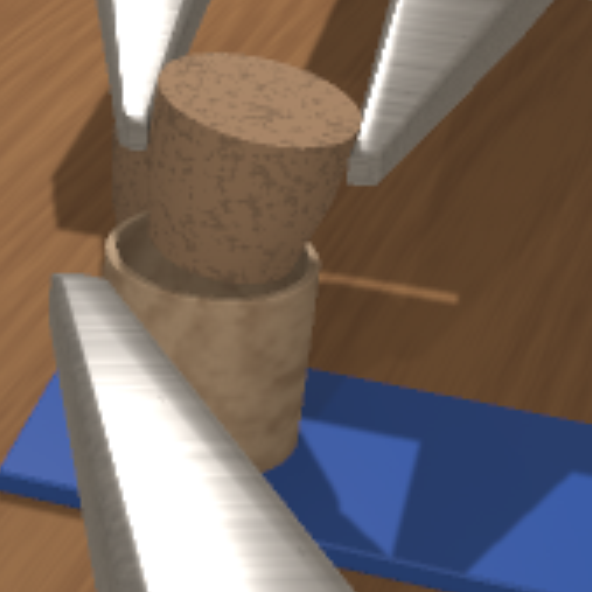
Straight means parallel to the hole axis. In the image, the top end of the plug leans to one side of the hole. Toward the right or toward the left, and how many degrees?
Toward the right, 7°
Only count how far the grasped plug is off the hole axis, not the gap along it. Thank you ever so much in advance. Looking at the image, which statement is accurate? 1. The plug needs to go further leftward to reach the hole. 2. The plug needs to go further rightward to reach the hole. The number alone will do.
1
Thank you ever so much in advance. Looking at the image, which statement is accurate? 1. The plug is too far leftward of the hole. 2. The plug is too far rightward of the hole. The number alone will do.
2
